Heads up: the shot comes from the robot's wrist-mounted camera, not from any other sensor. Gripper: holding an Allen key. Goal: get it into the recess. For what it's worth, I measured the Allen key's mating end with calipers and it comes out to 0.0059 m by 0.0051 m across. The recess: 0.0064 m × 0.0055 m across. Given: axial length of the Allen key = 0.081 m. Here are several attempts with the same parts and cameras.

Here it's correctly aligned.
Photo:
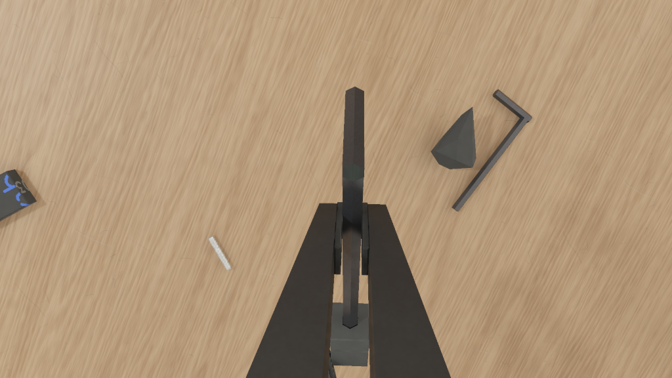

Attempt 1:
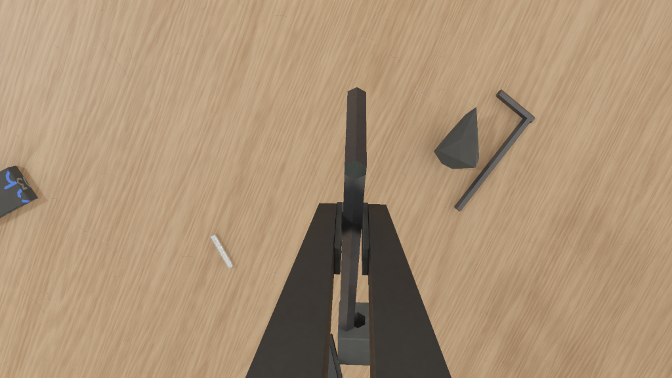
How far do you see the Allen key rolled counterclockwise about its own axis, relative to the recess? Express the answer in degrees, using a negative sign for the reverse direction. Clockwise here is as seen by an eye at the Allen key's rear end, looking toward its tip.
0
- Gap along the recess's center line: 0 mm

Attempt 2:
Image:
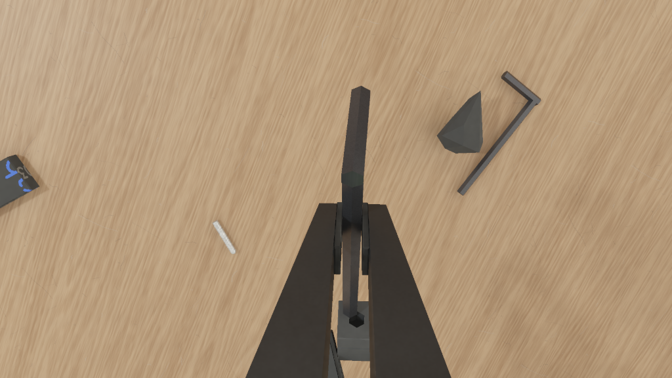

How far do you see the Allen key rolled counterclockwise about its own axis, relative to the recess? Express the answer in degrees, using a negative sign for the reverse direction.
-3
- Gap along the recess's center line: 0 mm

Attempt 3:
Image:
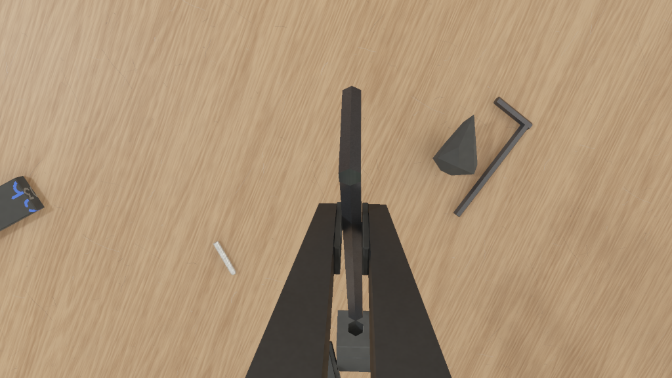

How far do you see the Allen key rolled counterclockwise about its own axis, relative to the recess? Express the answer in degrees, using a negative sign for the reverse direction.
0
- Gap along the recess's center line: 6 mm

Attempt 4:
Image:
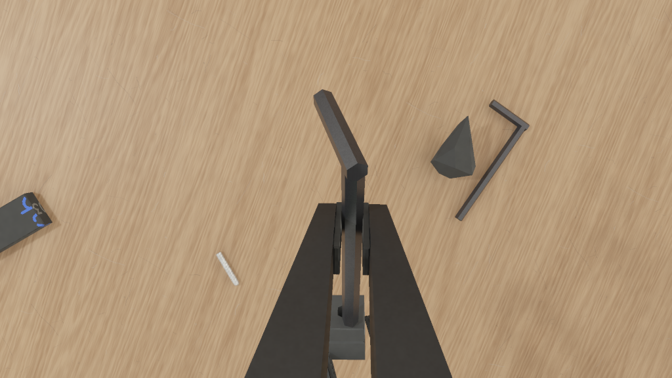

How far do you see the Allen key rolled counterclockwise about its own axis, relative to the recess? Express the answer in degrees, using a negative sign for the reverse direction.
19
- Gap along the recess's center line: 0 mm
